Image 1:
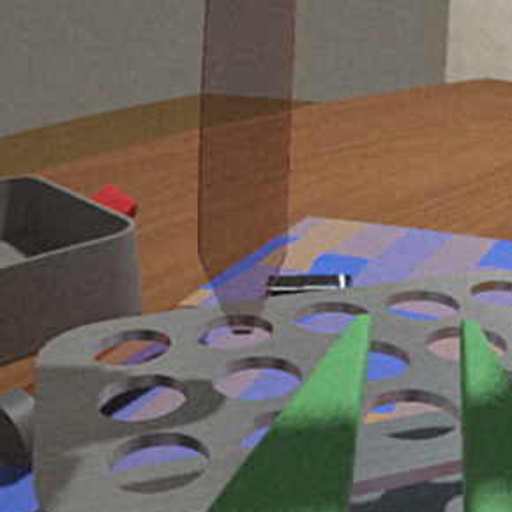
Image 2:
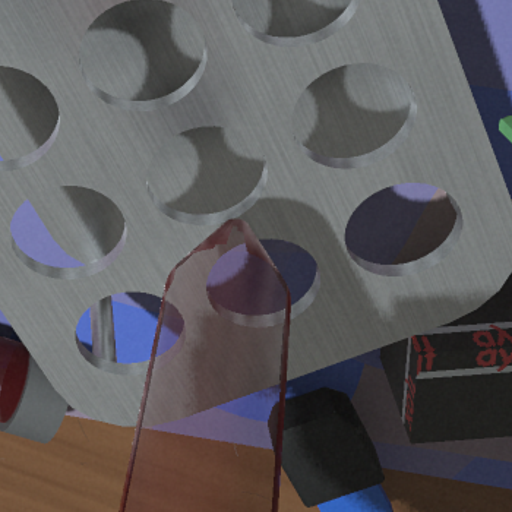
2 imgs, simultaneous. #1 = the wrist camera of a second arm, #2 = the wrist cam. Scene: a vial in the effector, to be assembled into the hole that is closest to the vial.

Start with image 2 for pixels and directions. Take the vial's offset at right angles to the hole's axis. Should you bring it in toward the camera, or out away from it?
In toward the camera

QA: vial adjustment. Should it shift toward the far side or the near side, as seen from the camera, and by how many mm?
Near side, 2.6 mm
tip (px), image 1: x=242, y=332
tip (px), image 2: x=236, y=230
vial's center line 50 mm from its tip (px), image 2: x=204, y=468
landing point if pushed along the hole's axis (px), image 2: x=225, y=185
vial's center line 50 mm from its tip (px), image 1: x=246, y=96

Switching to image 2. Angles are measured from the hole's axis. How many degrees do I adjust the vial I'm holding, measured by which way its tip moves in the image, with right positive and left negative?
-13°

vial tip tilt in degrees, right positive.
13
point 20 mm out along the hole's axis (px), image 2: x=223, y=250
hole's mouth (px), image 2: x=206, y=177
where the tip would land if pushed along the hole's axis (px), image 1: x=245, y=383
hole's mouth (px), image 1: x=257, y=376
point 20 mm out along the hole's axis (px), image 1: x=252, y=294
